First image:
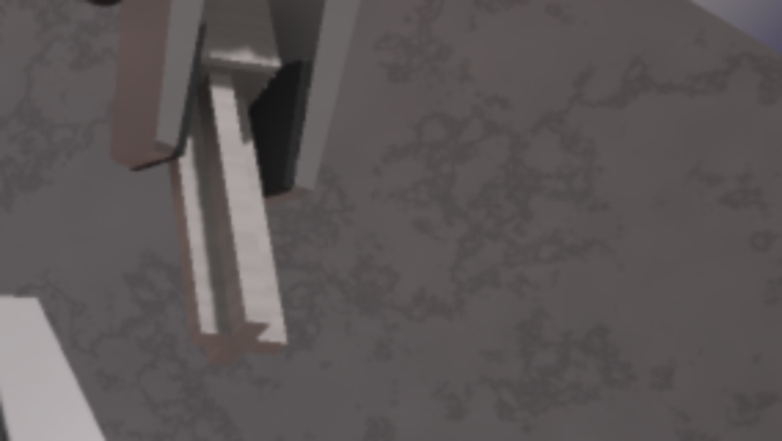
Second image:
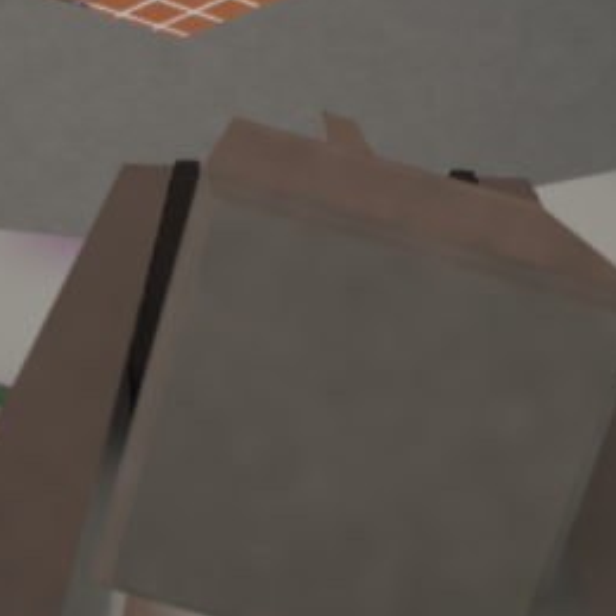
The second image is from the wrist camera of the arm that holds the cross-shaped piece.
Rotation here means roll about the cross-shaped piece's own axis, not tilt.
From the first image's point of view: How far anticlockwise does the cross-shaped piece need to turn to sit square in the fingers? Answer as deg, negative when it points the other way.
-14

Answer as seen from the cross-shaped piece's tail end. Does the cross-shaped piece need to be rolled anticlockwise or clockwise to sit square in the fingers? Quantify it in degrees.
14° anticlockwise
